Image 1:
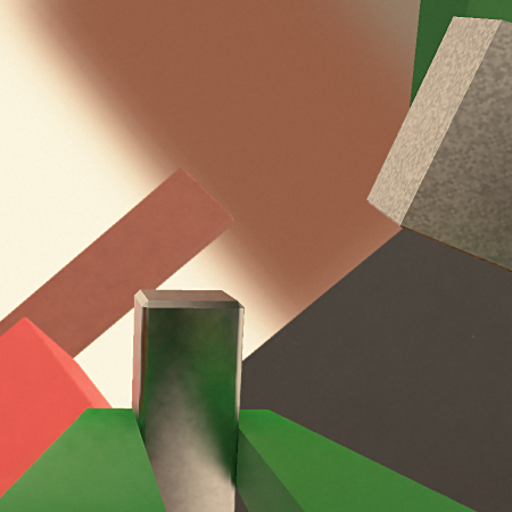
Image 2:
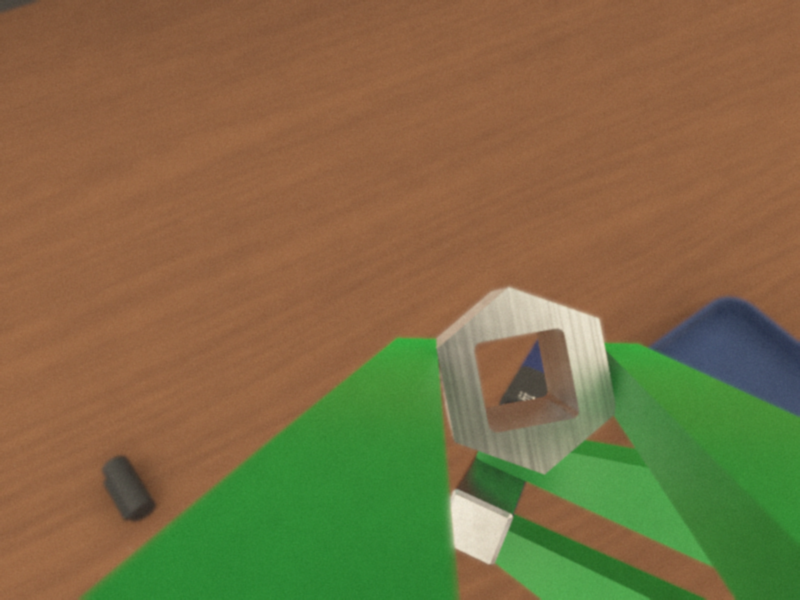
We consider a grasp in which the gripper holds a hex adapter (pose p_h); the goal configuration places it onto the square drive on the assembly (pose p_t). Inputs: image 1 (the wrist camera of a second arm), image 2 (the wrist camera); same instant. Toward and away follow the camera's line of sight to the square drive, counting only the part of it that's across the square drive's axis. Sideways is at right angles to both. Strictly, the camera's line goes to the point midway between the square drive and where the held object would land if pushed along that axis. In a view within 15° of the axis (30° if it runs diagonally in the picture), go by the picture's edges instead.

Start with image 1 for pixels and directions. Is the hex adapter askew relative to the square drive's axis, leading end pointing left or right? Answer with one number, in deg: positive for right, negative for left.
-20.3
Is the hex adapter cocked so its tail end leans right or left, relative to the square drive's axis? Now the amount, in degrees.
20.3 degrees right
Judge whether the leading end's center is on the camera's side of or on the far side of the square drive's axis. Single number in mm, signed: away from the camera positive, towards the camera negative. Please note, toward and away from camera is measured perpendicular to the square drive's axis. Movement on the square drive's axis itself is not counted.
15
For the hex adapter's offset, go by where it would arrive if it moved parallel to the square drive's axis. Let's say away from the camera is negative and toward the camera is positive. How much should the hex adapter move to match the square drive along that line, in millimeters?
+15 mm
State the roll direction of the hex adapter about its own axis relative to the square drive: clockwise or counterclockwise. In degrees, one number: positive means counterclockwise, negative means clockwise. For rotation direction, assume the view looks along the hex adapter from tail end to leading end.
30.5
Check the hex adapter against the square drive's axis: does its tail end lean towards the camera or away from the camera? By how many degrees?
7.0 degrees towards
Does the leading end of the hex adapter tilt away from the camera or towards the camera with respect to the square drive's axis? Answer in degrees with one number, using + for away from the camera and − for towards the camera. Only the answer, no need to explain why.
7.0
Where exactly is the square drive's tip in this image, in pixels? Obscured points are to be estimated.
(186, 294)
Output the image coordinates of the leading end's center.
(463, 240)
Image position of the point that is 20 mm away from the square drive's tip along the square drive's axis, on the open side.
(192, 136)
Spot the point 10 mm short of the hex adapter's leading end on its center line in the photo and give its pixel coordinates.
(500, 169)
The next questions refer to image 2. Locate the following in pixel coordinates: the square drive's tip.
(472, 529)
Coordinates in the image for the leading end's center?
(505, 366)
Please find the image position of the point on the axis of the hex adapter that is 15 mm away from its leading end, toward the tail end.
(516, 374)
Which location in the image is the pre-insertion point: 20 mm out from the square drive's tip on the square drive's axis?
(446, 585)
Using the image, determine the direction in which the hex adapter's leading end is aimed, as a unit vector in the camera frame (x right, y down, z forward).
[0.03, 0.02, 1.00]
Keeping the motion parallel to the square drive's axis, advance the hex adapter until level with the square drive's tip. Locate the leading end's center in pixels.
(512, 355)
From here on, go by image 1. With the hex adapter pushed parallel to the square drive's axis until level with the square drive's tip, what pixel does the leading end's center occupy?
(458, 293)
